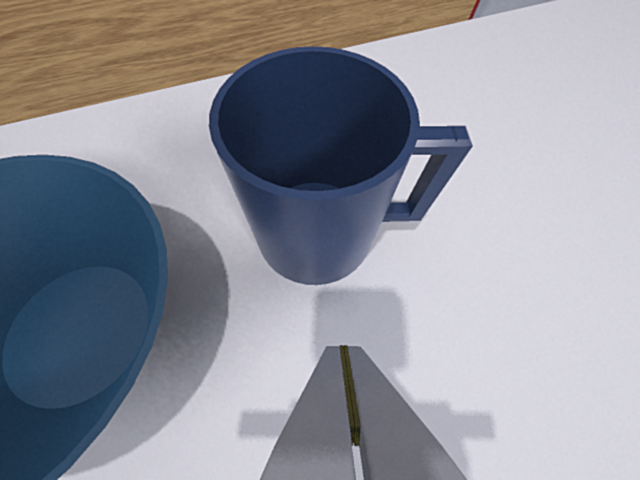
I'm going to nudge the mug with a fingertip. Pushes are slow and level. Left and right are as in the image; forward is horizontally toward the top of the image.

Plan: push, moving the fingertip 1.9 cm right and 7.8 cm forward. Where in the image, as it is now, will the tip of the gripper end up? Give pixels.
(378, 174)

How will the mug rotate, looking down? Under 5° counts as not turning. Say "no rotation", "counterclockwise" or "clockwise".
counterclockwise

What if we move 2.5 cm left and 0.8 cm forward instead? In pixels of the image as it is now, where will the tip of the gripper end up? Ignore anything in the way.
(272, 328)

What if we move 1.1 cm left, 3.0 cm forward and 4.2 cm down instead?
(313, 296)

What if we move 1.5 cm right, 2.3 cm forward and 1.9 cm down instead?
(370, 300)

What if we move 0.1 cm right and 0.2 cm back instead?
(344, 357)
